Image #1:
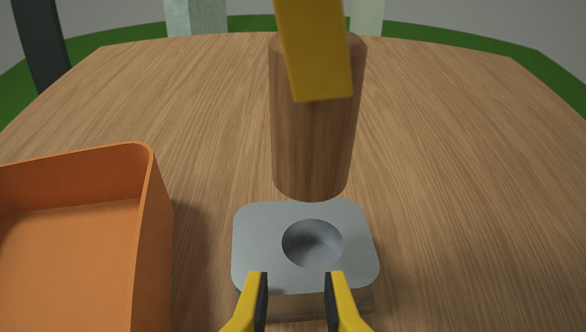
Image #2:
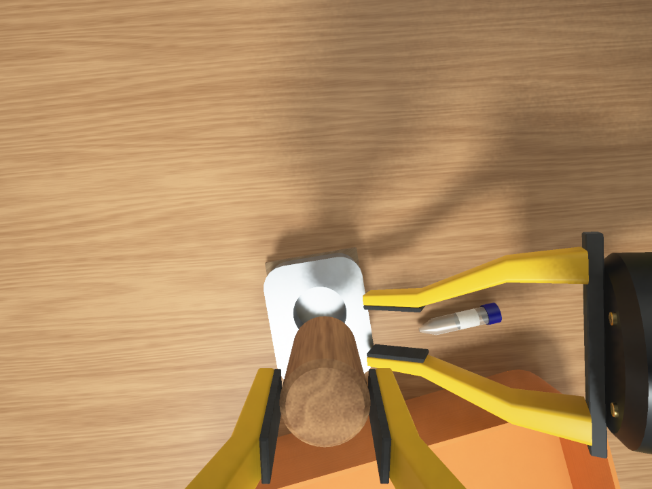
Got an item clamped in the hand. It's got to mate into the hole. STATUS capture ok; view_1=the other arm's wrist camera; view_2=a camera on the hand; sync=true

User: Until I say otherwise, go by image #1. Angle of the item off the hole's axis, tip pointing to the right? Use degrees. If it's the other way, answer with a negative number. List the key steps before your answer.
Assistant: Tip at [309, 179]
30 mm back along its center line: [314, 106]
If it were straight, that would be at [314, 106]
The difference has a component of 0.0 px to the left
At about 3.27 px/mm, that's 0.0 / 3.27 = 0.0 mm
Its tail end leans asin(0.0 / 30) = 0° that way
So: 0
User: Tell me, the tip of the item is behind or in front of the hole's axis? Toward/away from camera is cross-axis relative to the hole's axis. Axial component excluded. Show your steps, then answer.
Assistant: Image #1: tip at [309, 179], hole at [312, 242]
Image #2: tip at [324, 346], hole at [319, 313]
Let g be the gap along the axis, d the offset away from image #1's camera, and s the offset to the right in image #1
s ≈ -3.5 mm
In image #1 it looks 22.7 mm out along the axis: 0.59 g + 0.81 d + 0.02 s = 22.7
In image #2 it looks 2.6 mm across the axis (right is positive): -1.0 d - 0.01 s = 2.6
Solving: g = 42.1 mm, d = -2.6 mm
So: in front
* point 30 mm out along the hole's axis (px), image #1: [317, 198]
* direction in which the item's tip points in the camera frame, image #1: [-0.02, 0.75, 0.66]
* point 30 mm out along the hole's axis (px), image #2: [319, 329]
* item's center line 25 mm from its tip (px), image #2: [324, 369]
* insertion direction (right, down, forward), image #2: [0.00, -0.06, 1.00]
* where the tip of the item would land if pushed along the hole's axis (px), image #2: [324, 319]
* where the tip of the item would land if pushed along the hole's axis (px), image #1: [304, 246]
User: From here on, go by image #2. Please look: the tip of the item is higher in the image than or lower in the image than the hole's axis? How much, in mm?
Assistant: 3.6 mm lower
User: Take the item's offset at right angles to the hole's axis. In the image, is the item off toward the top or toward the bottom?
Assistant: Bottom
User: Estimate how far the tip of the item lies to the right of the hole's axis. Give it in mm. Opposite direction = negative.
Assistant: 2.4
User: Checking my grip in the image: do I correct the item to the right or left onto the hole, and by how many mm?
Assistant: Left, 2.4 mm
